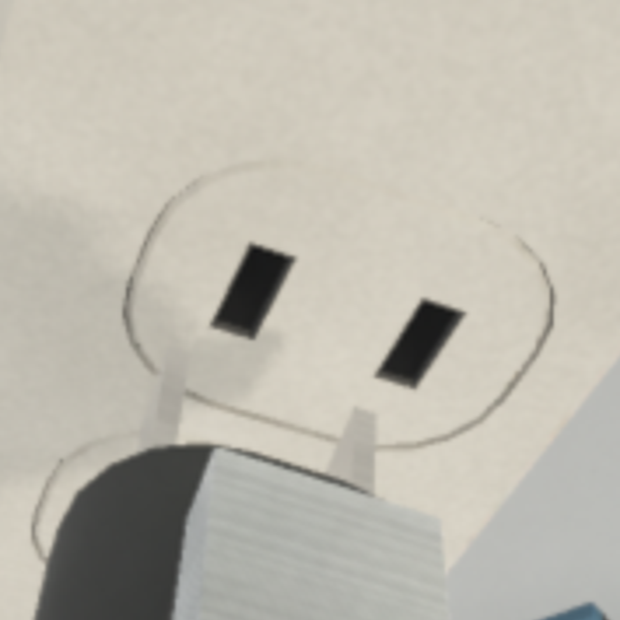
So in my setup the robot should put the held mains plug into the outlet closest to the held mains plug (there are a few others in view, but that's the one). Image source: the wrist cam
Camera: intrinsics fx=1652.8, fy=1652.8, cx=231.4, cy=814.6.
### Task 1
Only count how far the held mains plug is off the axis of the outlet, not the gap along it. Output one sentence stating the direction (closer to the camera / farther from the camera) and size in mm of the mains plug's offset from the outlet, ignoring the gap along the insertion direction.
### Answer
The mains plug is 2.0 mm closer to the camera.
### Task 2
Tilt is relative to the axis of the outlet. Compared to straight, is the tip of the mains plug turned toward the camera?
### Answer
No
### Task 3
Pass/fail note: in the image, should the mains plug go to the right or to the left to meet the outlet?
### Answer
To the right
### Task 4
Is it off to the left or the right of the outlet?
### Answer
left
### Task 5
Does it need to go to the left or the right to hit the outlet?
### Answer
right
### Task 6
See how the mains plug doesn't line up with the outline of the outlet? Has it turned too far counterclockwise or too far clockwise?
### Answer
counterclockwise
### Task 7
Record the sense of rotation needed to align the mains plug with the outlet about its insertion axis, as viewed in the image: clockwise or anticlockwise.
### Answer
clockwise
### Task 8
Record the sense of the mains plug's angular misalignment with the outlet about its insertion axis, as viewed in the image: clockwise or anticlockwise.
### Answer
anticlockwise
